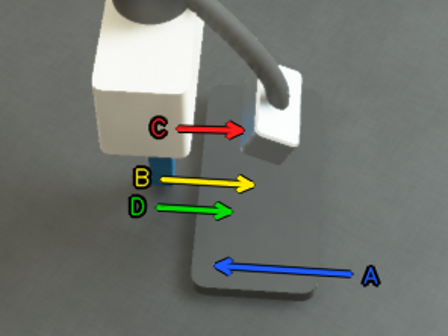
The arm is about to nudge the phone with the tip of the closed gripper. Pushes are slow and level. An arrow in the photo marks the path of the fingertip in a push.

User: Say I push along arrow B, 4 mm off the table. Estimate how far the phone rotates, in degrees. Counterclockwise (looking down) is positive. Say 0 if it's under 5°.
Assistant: 0
